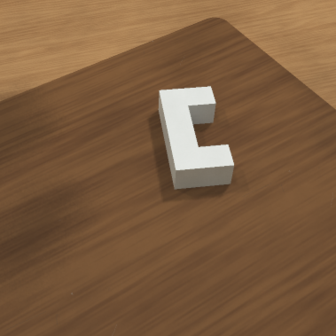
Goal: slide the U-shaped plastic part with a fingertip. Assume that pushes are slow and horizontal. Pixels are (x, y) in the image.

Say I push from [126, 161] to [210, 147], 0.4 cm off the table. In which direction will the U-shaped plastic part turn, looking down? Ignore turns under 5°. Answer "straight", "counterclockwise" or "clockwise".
counterclockwise
